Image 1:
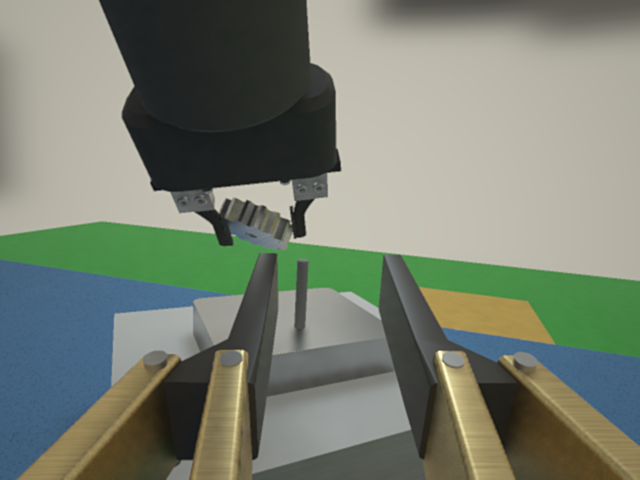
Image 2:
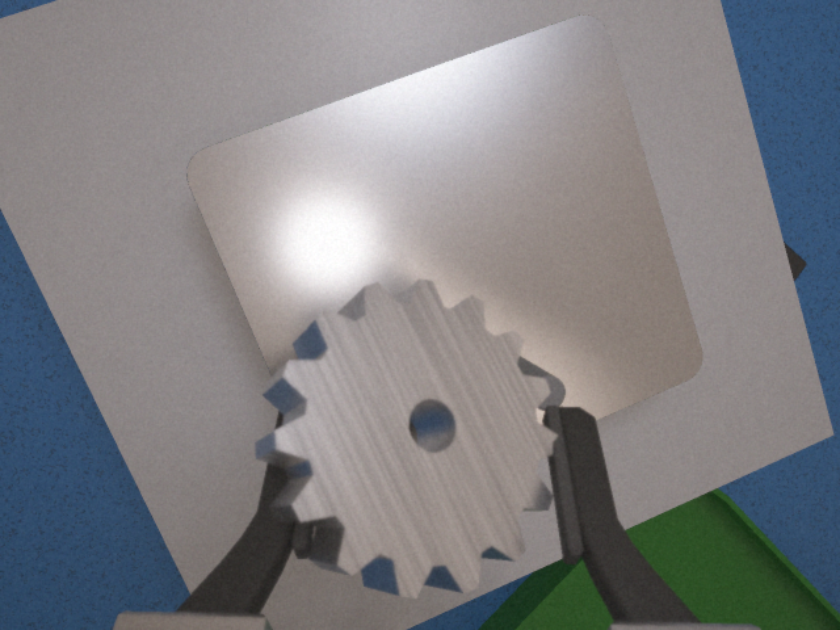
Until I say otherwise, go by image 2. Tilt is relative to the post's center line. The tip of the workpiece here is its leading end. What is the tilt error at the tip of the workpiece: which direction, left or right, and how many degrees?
Left, 18°
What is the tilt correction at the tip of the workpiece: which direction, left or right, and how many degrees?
Right, 18°
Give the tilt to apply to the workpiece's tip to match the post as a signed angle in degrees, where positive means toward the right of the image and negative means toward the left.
+18°
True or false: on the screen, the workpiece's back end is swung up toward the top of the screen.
True
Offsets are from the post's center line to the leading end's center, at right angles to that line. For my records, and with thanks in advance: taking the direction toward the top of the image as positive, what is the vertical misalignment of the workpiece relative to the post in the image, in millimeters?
-2.0 mm
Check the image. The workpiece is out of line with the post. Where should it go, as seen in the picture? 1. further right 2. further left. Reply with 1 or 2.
1
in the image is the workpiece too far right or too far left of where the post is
too far left
